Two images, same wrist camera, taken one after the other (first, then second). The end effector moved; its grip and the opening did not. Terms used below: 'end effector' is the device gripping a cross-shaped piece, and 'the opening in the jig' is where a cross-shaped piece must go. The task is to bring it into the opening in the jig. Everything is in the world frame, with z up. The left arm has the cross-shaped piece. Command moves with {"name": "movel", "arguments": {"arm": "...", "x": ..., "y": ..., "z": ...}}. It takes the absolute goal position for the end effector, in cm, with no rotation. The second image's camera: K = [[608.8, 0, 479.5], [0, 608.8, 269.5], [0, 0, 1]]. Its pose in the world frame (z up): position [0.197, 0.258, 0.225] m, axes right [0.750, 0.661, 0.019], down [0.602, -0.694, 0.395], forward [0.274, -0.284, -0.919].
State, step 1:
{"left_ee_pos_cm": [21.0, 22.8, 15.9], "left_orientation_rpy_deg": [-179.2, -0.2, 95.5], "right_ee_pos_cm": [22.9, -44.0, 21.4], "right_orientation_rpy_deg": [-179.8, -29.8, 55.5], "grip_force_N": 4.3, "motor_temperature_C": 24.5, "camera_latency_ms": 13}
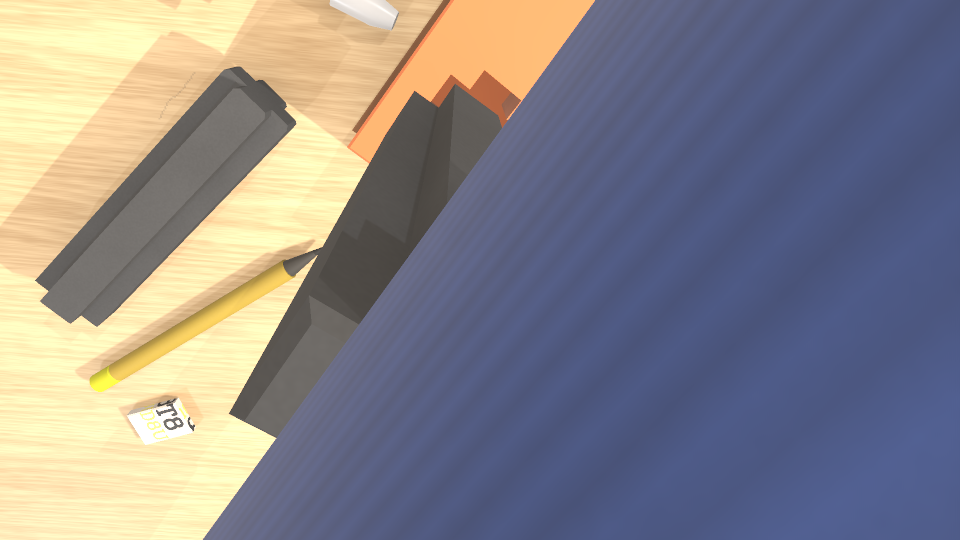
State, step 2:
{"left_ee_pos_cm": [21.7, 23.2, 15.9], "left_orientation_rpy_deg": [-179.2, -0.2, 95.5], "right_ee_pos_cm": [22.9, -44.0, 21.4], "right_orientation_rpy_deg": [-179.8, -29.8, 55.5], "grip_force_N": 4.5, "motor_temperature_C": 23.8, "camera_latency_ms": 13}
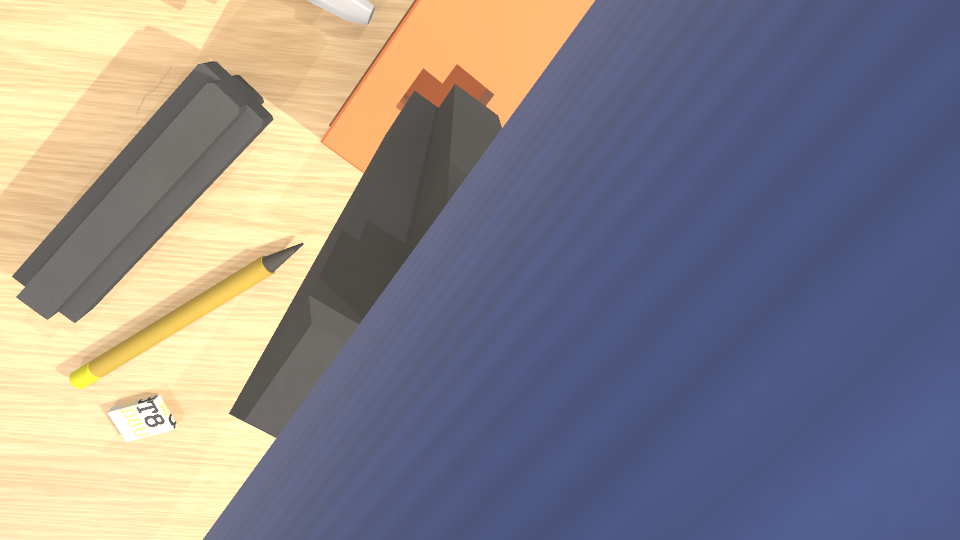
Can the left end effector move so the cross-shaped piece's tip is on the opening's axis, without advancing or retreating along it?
{"name": "movel", "arguments": {"arm": "left", "x": 21.6, "y": 23.2, "z": 15.9}}

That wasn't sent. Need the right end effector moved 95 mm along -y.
{"name": "movel", "arguments": {"arm": "right", "x": 22.9, "y": -53.5, "z": 21.4}}
